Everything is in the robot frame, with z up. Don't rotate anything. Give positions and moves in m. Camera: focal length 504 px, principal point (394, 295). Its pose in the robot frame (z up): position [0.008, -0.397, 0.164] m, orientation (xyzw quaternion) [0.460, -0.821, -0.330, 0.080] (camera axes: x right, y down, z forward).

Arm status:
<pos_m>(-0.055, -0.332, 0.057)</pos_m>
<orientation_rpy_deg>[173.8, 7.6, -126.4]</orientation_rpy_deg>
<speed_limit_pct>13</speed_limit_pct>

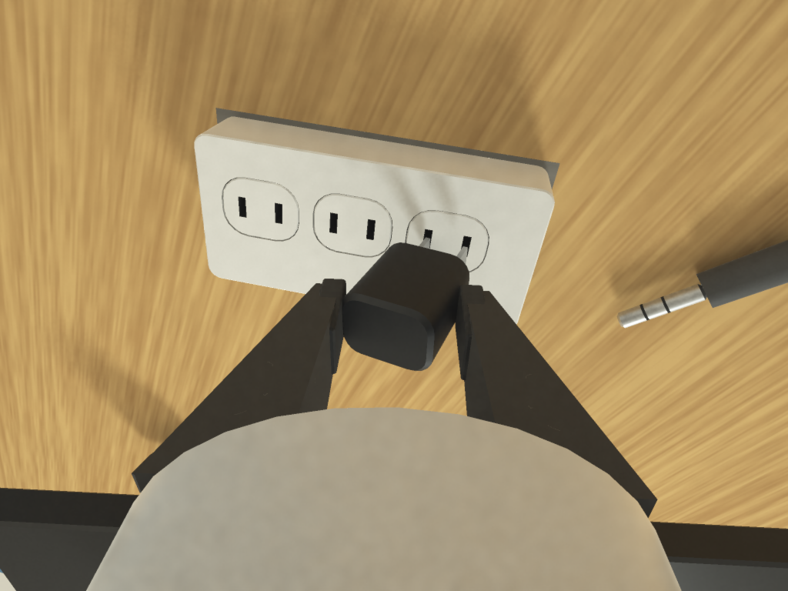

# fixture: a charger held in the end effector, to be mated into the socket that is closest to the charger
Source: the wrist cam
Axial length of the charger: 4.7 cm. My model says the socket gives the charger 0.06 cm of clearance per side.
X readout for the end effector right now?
-0.055
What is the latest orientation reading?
[173.8, 7.6, -126.4]
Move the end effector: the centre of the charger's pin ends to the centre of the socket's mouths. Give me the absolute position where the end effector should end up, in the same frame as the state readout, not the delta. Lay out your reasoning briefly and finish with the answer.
Now at (-0.055, -0.332, 0.057)
Move by (0.001, 0.000, -0.003)
x: -0.055 + 0.001 = -0.054
y: -0.332 + 0.000 = -0.332
z: 0.057 - 0.003 = 0.054
Final answer: (-0.054, -0.332, 0.054)
